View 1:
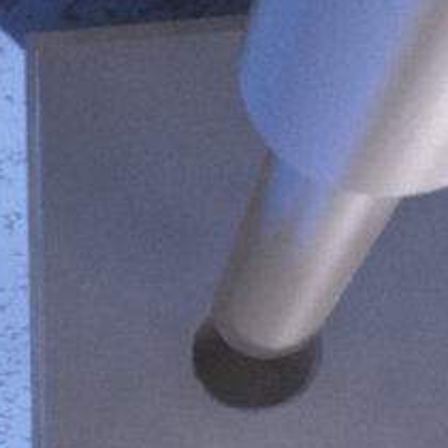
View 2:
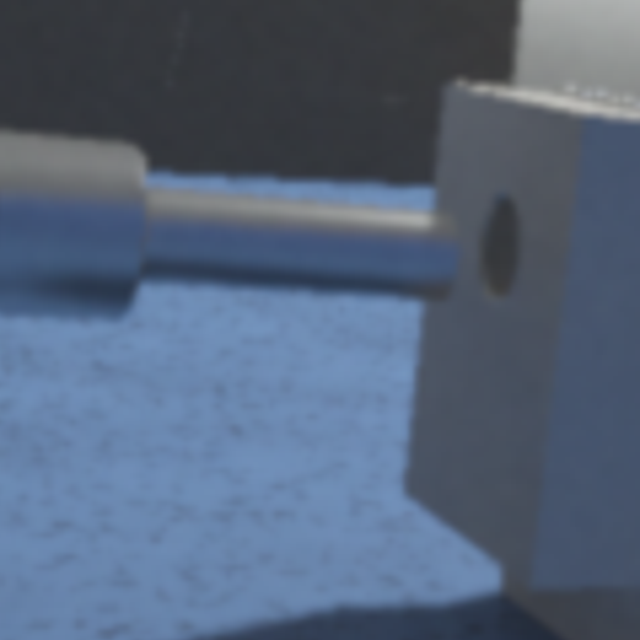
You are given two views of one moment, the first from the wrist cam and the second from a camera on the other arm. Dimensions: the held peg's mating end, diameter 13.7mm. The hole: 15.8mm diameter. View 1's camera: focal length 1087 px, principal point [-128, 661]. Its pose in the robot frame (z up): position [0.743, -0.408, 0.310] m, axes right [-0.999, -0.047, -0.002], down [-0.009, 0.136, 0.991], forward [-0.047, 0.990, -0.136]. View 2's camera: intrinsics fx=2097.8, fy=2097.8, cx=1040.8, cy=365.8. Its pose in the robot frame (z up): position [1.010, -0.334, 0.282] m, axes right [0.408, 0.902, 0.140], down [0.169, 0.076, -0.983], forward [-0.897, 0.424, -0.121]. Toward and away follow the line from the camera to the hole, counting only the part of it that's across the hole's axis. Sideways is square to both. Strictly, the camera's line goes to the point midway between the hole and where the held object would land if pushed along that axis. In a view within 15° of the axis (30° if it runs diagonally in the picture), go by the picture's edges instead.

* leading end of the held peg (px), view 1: [268, 305]
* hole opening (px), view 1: [254, 349]
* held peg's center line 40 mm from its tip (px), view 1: [371, 97]
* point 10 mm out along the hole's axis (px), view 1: [272, 315]
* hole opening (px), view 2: [498, 248]
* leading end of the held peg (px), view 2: [442, 256]
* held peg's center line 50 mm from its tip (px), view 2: [84, 230]
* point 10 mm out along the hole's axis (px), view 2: [434, 242]
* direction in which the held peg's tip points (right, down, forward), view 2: [0.82, 0.04, 0.58]
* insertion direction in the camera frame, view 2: [0.82, 0.05, 0.57]
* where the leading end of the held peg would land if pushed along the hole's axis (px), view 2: [497, 261]
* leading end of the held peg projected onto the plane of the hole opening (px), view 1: [253, 335]
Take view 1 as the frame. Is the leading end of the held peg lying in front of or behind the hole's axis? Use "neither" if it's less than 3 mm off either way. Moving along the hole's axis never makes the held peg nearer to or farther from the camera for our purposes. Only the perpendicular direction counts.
neither
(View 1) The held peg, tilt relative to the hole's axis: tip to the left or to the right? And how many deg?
0°
